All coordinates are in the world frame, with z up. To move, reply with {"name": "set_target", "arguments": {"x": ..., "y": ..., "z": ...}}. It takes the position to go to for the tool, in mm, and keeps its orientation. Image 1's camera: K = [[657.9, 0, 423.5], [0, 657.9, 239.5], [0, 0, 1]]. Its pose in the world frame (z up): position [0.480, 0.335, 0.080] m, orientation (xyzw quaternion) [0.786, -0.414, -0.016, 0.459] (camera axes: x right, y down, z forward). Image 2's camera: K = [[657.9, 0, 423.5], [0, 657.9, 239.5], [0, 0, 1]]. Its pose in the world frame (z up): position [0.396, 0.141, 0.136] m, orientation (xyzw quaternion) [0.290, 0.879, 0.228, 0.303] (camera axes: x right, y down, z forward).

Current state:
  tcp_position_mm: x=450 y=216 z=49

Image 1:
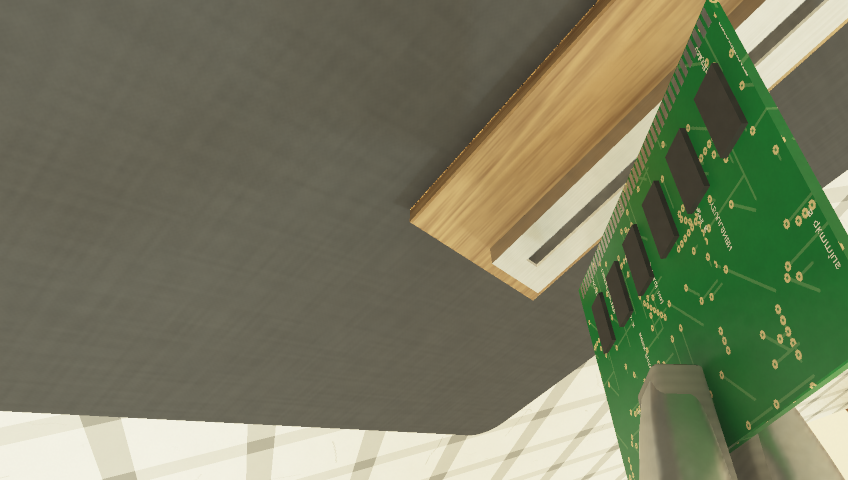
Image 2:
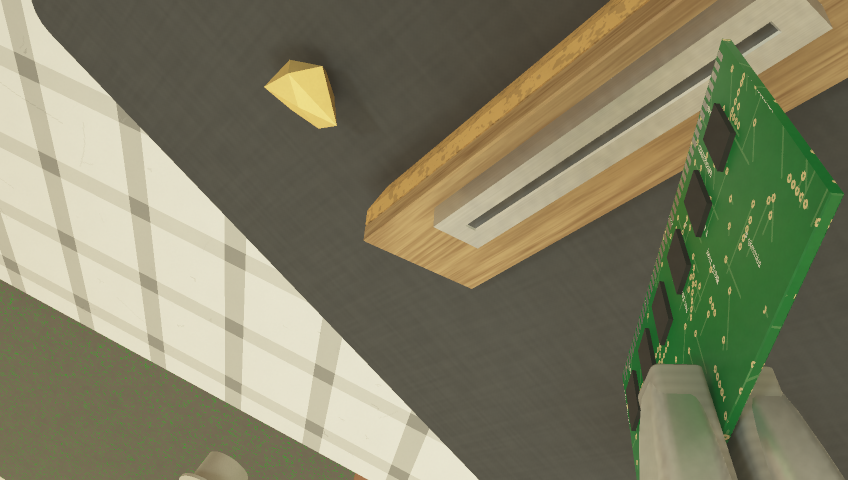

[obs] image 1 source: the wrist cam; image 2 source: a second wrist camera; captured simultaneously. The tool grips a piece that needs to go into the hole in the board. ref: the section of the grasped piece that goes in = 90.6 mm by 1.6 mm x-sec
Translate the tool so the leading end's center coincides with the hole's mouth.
{"name": "set_target", "arguments": {"x": 459, "y": 194, "z": 34}}
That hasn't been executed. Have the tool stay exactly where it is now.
{"name": "set_target", "arguments": {"x": 450, "y": 216, "z": 49}}
